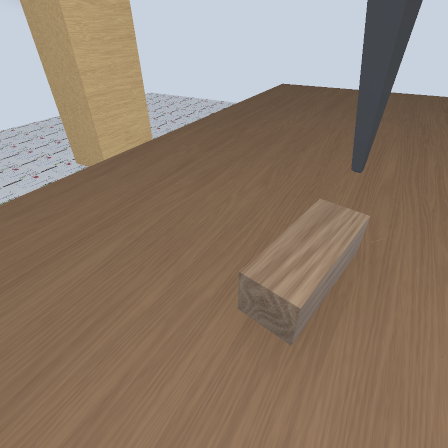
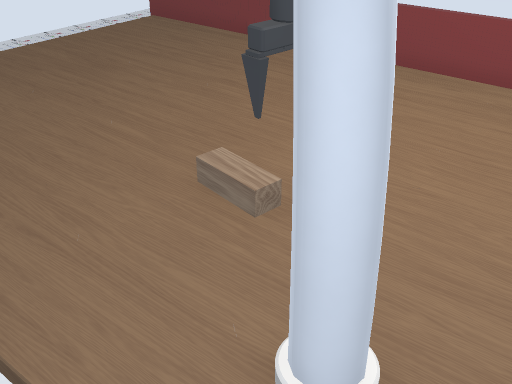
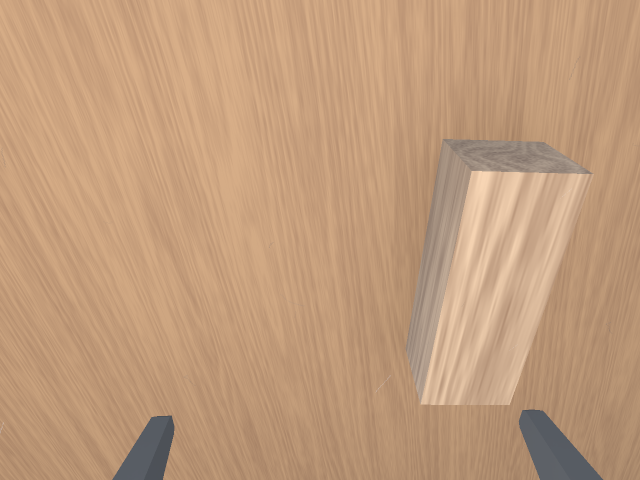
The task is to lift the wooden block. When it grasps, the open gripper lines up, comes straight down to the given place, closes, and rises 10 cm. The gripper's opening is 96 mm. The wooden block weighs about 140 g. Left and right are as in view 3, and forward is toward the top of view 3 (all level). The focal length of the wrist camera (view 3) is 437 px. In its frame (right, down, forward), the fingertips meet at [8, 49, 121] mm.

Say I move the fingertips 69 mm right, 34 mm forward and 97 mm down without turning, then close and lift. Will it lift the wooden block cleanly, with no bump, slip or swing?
Yes

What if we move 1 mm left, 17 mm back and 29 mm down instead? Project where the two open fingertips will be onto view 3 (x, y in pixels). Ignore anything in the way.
[200, 384] and [472, 380]

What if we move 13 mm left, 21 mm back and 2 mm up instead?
[139, 476] and [464, 470]

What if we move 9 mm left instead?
[139, 421] and [487, 416]

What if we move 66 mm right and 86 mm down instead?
[373, 253] and [584, 251]
